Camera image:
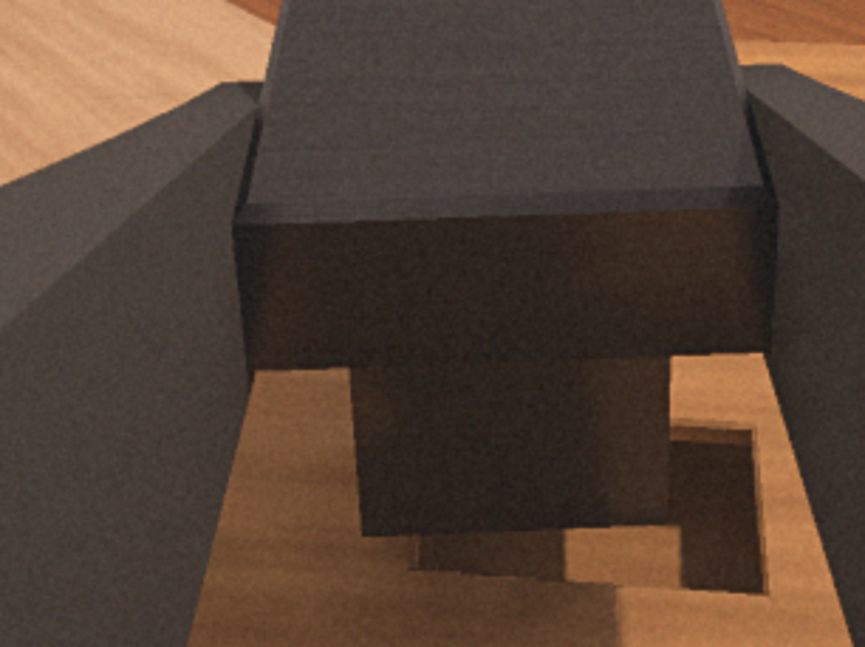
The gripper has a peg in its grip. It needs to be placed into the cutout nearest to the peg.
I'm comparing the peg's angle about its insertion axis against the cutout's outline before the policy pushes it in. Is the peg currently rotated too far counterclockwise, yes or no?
Yes.

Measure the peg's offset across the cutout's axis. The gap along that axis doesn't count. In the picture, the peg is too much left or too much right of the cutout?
Too much left
